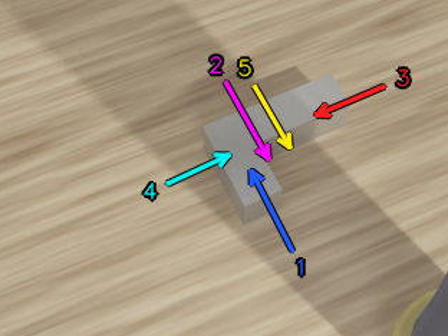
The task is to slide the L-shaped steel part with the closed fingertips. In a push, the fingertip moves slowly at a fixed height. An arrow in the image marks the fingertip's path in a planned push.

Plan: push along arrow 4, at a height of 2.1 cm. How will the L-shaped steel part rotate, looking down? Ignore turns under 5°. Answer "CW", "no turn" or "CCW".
no turn
